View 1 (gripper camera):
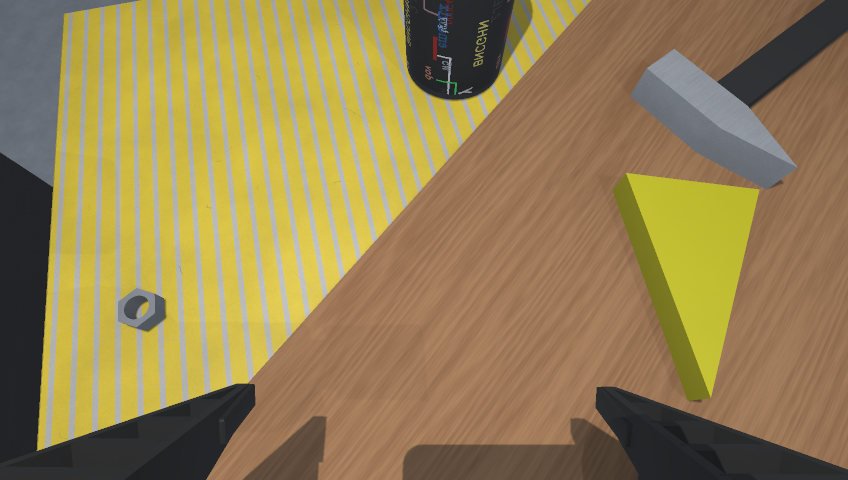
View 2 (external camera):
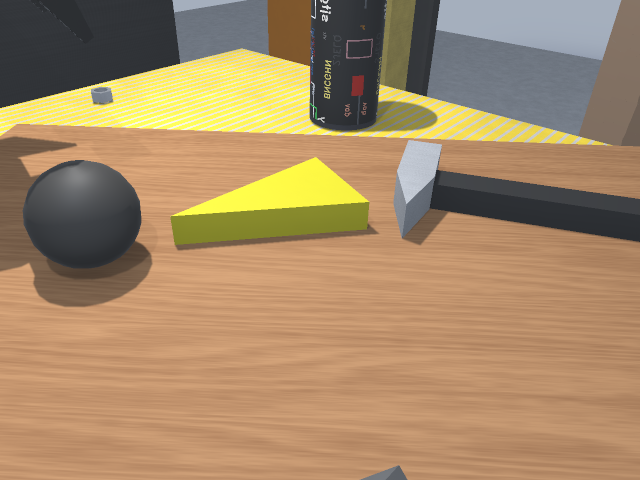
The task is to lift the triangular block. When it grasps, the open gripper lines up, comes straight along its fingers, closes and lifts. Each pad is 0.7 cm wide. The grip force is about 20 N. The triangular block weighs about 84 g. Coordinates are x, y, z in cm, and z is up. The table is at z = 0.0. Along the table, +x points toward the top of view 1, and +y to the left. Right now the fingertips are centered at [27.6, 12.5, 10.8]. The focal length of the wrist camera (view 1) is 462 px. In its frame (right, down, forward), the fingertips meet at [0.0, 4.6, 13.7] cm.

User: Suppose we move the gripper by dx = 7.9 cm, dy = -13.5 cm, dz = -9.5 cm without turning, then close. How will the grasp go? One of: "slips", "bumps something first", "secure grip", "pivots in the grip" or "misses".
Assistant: secure grip

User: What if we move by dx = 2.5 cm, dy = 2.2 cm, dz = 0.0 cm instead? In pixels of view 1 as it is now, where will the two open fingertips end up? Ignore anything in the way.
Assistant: [196, 312] and [513, 314]

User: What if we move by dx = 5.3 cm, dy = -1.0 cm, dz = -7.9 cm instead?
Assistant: [344, 295] and [547, 296]

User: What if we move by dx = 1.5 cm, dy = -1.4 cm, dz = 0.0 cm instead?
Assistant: [307, 343] and [633, 345]

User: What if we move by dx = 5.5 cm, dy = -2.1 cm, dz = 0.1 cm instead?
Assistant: [339, 224] and [636, 226]
